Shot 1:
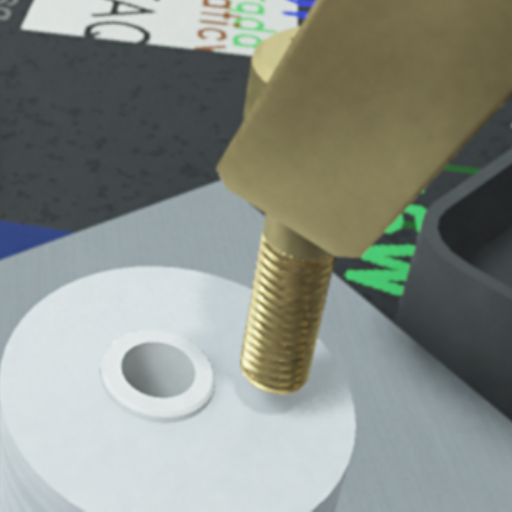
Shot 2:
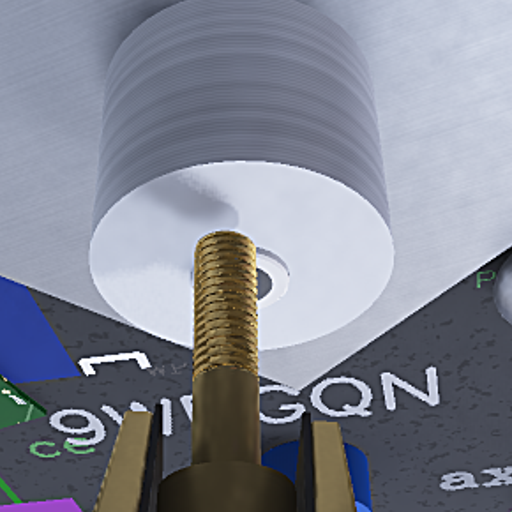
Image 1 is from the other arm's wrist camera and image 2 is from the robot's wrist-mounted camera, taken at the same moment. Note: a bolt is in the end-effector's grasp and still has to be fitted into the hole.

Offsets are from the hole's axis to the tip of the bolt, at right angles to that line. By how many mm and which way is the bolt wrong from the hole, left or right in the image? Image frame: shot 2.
1.9 mm left
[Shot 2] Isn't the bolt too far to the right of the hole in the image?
No
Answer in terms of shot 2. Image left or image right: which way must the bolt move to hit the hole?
Image right
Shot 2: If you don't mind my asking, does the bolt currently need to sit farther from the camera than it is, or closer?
farther
